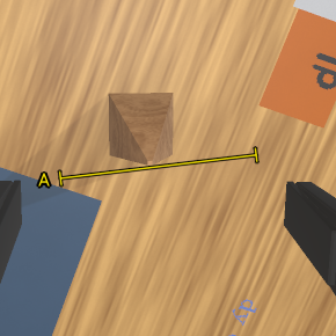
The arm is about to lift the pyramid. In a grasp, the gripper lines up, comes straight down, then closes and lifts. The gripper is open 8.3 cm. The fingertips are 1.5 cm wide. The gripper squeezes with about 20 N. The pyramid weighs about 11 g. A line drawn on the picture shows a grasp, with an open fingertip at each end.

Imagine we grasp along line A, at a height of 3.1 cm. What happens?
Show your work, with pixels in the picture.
Open fingertips: [60, 178] and [256, 155]
Way in: clear.
The fingers overlap it by 1.6 cm from their tips.
Width at the pads: 1.3 cm
Once gripped, the pads press on it about 15° from head-on.
Weight: about 11 g
Center of mass: [143, 132], 0.5 cm horizontally from the middle of where it's gripped
The pads can hold that.
Answer: It's held firmly, and lifts cleanly.
